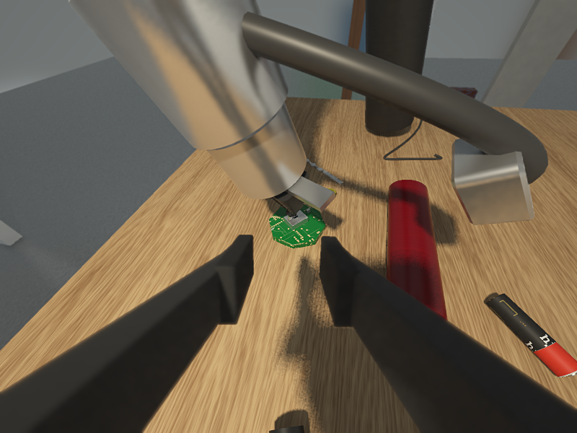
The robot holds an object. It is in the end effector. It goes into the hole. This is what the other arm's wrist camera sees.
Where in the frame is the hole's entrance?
(295, 216)

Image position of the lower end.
(289, 220)

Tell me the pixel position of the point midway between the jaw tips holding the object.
(293, 207)

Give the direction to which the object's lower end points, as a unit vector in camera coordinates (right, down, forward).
[-0.17, 0.88, 0.44]

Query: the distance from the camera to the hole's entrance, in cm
22.7 cm

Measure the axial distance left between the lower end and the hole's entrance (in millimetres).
0.8 mm

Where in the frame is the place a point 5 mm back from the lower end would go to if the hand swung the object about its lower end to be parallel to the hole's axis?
(289, 216)

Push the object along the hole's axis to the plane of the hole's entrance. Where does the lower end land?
(289, 220)

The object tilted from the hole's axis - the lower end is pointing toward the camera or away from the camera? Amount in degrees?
Can't tell exactly from this view: somewhere between 31° toward and 11° away. A closer look or another angle would help.

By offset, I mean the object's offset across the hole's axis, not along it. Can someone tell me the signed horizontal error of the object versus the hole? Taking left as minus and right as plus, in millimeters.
-5.9 mm

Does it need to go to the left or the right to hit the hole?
right

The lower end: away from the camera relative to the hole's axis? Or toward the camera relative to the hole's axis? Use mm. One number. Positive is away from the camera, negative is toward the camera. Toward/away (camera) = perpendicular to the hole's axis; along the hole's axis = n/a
-4.9

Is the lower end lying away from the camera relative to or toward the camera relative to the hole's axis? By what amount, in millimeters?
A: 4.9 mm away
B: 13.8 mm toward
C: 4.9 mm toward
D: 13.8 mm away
C

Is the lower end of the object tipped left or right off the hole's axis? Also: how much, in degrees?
Unclear from this view: somewhere between 36° left and 6° left. A closer look or another angle would help.

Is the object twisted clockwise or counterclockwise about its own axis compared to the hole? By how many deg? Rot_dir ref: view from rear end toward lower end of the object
Can't tell exactly from this view: somewhere between 53° clockwise and 11° counterclockwise. I'd look again from closer, or from another side.
